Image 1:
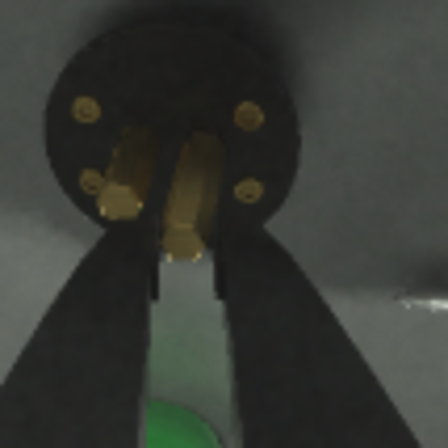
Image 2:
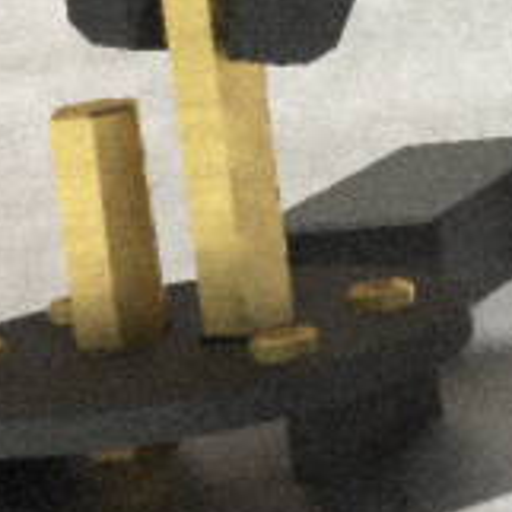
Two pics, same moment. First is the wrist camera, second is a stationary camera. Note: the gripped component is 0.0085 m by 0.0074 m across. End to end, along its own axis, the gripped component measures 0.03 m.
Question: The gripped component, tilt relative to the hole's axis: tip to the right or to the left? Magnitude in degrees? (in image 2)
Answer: 0 degrees

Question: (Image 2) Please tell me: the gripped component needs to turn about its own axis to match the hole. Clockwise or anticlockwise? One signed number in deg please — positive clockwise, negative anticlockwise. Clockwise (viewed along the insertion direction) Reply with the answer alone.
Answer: 0
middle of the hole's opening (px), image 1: [205, 148]
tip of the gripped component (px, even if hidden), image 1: [205, 147]
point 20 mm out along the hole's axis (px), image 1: [190, 209]
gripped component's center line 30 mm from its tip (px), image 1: [181, 243]
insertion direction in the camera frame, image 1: [0.14, -0.40, 0.91]
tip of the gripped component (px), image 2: [250, 328]
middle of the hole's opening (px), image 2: [249, 331]
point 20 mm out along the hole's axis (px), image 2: [220, 96]
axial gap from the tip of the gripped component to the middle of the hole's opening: 0 mm
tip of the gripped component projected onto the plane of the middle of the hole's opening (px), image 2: [251, 330]
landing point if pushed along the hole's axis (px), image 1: [205, 147]
